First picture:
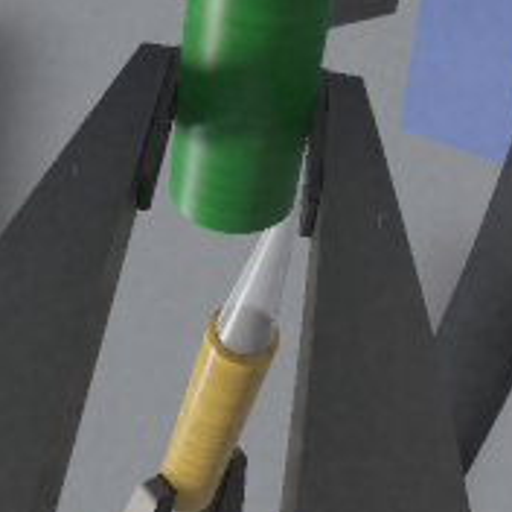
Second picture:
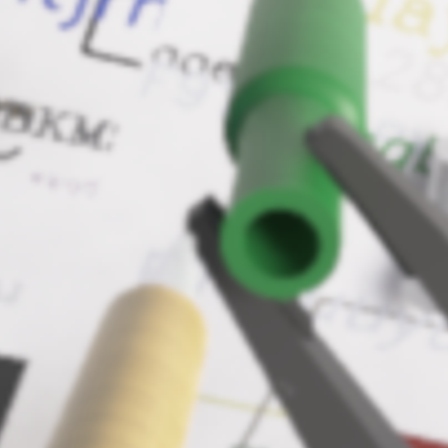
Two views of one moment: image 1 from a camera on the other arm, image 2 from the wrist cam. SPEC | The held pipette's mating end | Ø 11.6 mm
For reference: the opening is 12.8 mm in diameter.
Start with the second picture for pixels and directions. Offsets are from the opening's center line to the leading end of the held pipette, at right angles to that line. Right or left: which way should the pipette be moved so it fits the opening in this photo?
right
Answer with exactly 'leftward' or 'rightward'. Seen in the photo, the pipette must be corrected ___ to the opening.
rightward
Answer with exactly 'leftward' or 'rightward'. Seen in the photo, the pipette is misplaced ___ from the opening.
leftward
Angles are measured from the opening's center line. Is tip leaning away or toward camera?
away
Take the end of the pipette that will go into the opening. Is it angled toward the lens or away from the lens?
Away from the lens
